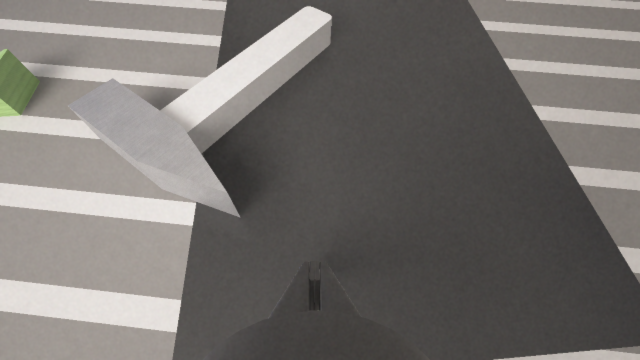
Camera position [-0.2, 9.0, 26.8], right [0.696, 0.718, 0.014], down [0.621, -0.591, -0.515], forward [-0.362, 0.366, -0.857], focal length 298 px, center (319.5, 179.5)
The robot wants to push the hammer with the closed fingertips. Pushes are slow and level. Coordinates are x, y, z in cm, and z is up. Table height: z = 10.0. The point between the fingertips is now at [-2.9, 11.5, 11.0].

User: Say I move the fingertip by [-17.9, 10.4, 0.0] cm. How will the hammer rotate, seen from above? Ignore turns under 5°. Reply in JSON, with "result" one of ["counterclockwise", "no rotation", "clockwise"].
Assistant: {"result": "counterclockwise"}

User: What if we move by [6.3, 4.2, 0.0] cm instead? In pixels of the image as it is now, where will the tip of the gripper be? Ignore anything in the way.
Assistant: [463, 308]

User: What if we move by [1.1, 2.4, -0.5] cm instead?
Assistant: [360, 261]
